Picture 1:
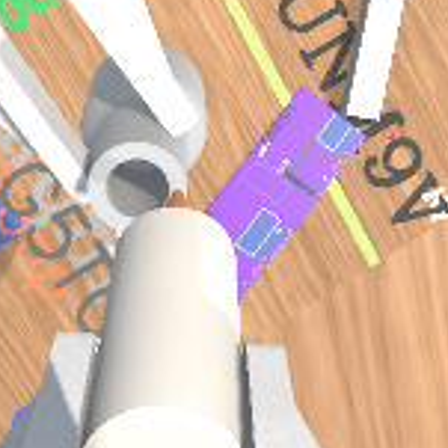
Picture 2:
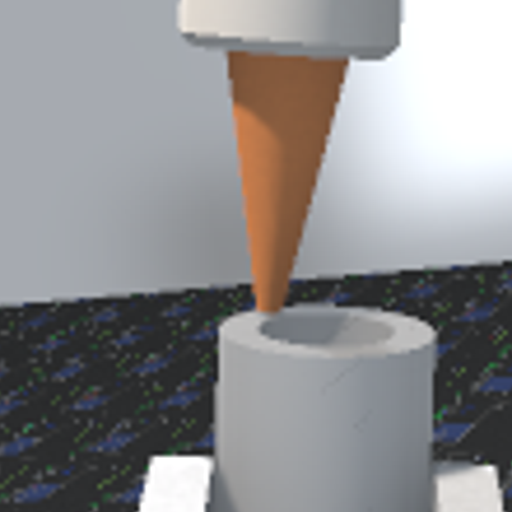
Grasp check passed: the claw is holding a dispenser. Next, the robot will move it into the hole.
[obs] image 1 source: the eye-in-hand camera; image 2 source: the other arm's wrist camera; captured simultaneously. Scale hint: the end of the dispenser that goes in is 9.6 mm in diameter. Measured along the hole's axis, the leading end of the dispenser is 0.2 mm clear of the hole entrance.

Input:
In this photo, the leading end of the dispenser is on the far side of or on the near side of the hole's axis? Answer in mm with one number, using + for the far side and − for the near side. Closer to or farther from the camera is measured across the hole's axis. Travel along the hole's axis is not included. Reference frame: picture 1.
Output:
0.7
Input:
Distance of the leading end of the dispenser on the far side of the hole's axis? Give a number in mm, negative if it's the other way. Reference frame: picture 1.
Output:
0.7
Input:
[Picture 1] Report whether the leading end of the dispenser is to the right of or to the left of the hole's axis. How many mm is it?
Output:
right, 6.6 mm
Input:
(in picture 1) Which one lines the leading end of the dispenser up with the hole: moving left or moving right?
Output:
left
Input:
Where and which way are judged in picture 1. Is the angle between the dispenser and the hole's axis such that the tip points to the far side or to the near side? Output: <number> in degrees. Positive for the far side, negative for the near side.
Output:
-2
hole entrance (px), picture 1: (137, 188)
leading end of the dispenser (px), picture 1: (178, 195)
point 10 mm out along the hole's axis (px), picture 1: (134, 215)
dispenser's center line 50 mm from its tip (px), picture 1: (167, 394)
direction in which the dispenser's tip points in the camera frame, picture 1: [0.02, -0.30, 0.95]
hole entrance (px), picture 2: (327, 329)
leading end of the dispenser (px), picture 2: (269, 310)
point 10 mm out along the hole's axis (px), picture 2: (331, 194)
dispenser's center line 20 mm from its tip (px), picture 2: (288, 50)
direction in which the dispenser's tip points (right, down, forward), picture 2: [-0.07, 1.00, 0.02]
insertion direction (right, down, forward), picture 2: [-0.03, 1.00, 0.04]
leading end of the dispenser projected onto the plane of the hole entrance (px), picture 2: (269, 313)
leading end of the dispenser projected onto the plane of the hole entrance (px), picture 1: (178, 195)
